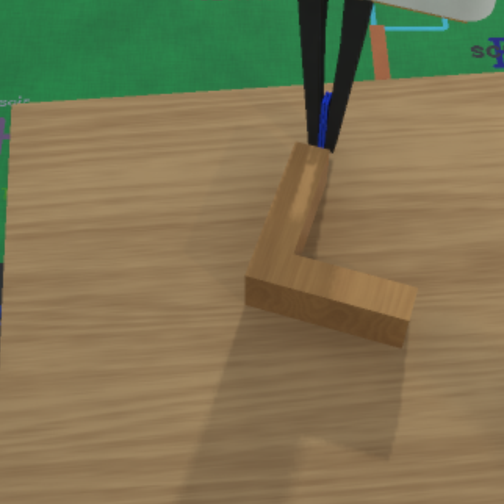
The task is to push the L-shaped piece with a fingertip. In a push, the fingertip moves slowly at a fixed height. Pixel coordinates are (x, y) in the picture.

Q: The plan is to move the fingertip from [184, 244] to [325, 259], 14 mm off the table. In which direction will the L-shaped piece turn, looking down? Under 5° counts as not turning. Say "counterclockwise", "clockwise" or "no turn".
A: no turn

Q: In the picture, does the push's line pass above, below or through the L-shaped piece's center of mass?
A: Through it

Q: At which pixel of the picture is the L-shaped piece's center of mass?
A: [312, 257]

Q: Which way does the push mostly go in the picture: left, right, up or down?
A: right
